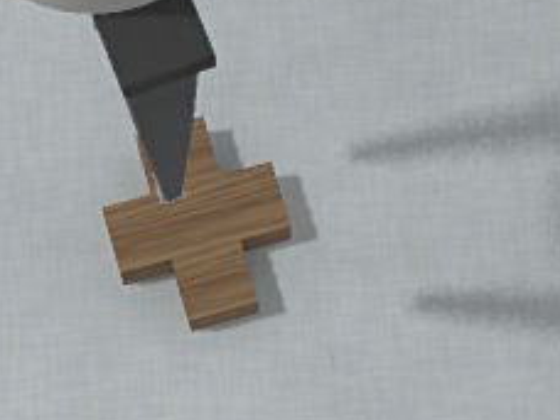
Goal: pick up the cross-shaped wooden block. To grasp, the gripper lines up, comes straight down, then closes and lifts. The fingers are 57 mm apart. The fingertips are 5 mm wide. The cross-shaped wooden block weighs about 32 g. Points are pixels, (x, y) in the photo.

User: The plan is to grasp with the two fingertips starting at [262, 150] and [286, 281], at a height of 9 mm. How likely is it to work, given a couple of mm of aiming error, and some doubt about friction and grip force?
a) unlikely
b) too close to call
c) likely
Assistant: c
